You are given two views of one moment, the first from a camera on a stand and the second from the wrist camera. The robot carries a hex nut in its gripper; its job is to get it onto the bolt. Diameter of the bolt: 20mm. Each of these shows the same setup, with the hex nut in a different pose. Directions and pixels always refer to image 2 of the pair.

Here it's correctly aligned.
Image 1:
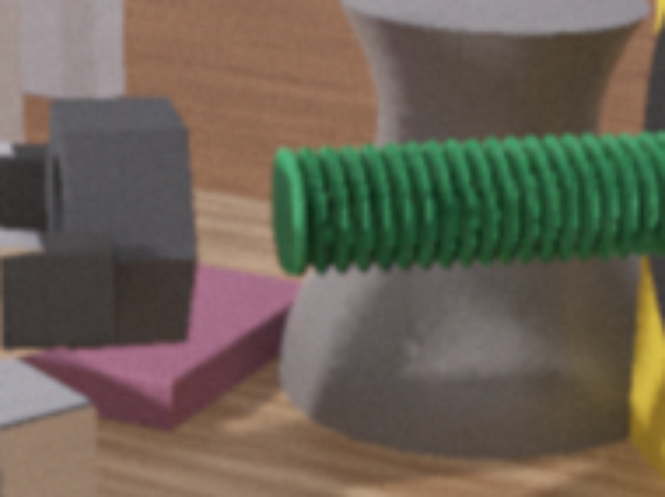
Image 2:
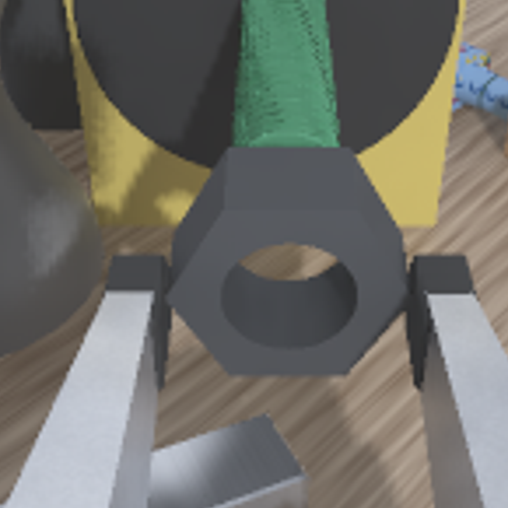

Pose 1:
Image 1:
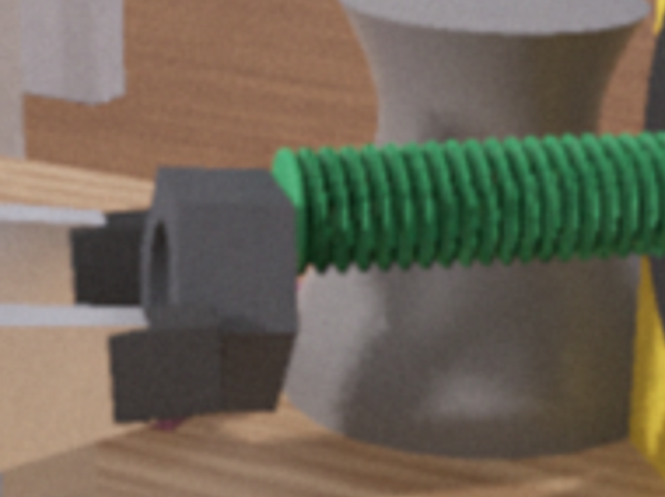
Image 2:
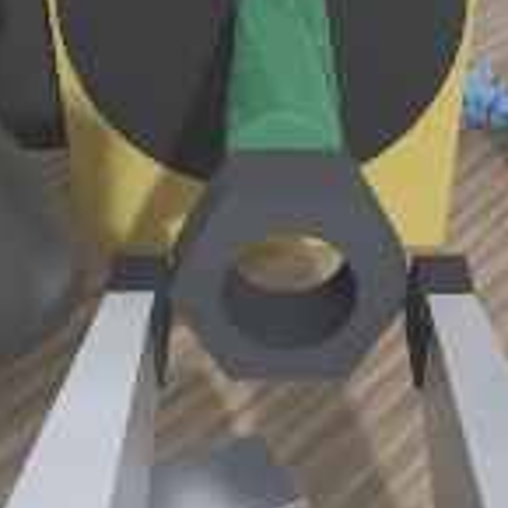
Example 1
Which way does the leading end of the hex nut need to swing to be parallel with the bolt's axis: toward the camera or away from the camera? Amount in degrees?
4° toward
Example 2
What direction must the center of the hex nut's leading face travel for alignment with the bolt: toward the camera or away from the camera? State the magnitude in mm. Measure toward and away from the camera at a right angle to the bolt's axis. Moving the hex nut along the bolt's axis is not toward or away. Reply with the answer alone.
11.7 mm toward
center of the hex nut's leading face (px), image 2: (287, 238)

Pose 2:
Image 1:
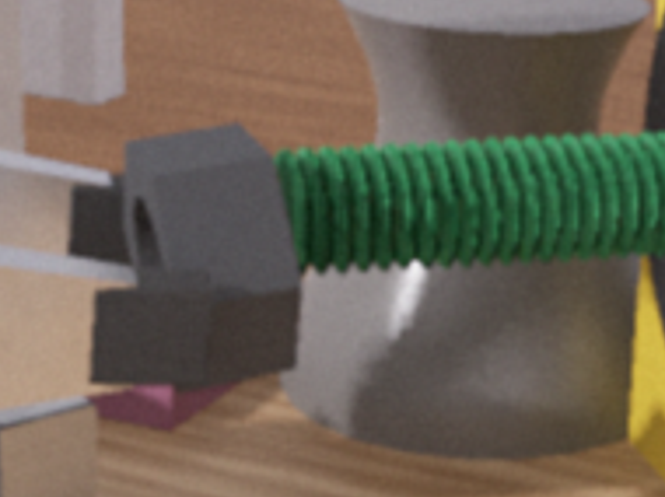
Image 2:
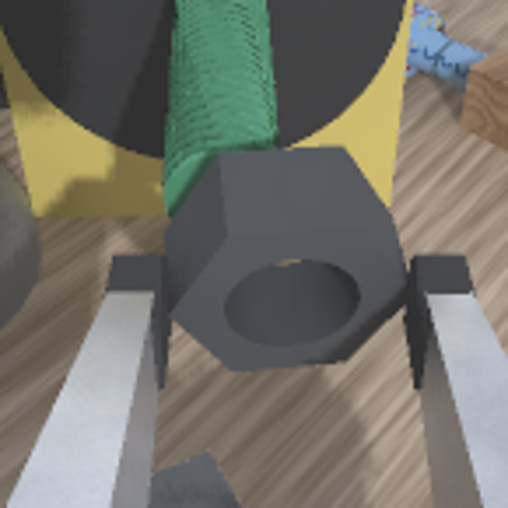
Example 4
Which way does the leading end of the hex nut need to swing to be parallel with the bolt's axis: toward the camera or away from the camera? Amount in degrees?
7° away
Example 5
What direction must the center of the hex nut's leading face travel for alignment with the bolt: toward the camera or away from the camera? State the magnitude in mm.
2.0 mm toward
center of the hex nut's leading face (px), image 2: (278, 223)

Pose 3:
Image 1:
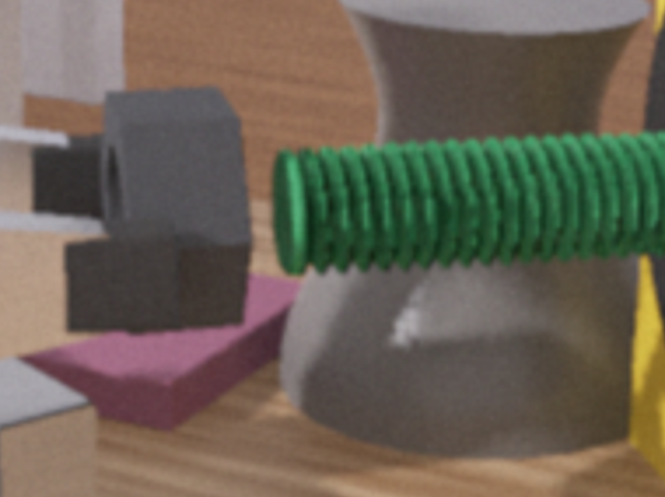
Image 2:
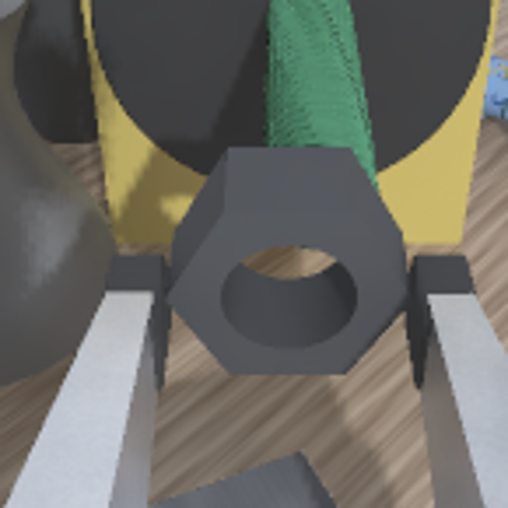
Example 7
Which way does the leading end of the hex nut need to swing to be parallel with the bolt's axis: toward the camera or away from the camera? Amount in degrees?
1° away
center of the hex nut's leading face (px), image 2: (287, 230)

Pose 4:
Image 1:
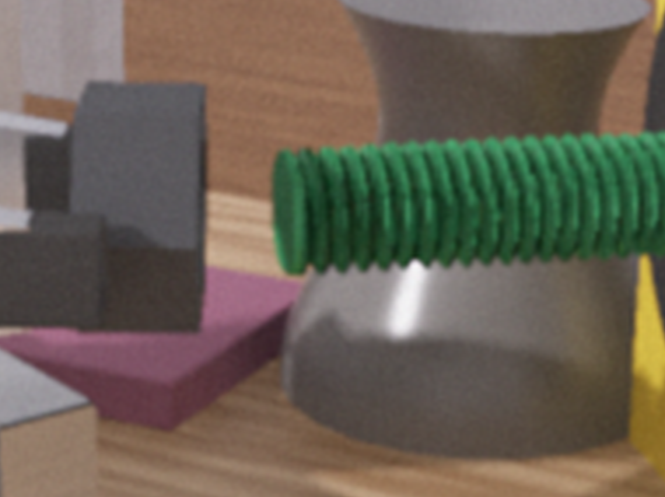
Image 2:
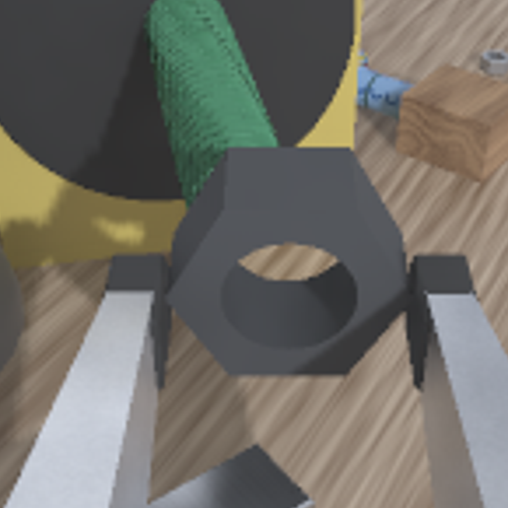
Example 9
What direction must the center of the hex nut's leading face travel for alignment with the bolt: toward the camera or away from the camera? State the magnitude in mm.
1.6 mm away
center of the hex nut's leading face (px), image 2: (287, 231)
